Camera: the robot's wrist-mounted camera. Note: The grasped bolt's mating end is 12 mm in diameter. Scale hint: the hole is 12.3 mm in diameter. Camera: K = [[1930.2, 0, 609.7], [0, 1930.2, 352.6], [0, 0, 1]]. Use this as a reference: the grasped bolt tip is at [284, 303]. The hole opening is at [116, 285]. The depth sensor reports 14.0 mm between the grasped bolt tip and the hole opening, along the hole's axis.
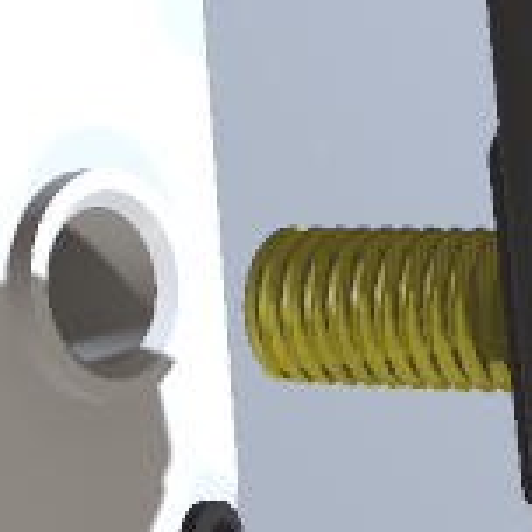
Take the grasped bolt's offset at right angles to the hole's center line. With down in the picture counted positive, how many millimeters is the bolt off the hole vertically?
2 mm
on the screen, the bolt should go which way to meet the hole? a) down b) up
b
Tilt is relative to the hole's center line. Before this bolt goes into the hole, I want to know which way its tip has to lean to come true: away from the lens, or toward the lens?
Away from the lens
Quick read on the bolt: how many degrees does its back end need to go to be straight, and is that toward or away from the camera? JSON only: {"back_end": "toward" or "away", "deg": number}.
{"back_end": "toward", "deg": 5}
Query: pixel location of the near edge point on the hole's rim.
[59, 288]
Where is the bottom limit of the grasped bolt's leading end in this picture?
[284, 380]
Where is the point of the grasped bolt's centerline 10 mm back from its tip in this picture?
[401, 307]
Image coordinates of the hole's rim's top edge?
[110, 205]
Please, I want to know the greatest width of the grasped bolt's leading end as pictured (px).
153
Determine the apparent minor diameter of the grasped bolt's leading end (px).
82
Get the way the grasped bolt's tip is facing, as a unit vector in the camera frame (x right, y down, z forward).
[-0.92, -0.03, 0.38]
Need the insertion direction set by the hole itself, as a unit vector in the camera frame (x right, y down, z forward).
[-0.89, 0.04, 0.46]
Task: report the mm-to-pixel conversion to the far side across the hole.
8.9
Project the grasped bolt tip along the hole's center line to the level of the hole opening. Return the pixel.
[140, 312]
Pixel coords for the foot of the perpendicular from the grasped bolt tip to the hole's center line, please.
[261, 275]
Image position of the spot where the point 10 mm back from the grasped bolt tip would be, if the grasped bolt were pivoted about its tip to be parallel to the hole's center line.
[395, 297]
